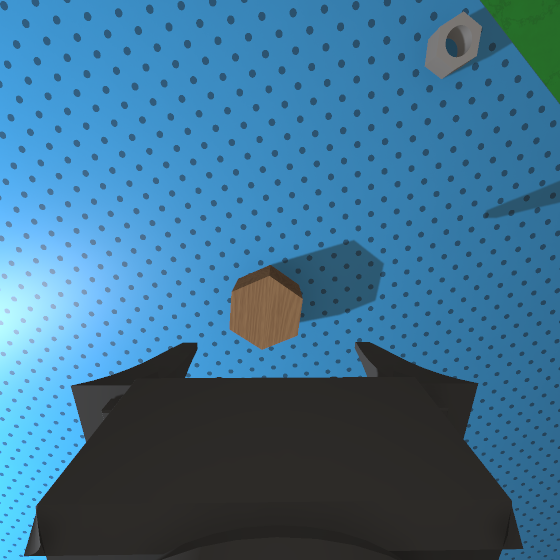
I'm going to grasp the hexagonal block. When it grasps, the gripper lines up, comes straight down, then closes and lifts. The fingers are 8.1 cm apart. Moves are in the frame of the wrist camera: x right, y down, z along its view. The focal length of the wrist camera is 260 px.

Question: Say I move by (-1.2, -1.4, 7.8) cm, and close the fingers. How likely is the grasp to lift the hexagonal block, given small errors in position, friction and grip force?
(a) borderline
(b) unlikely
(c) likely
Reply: c
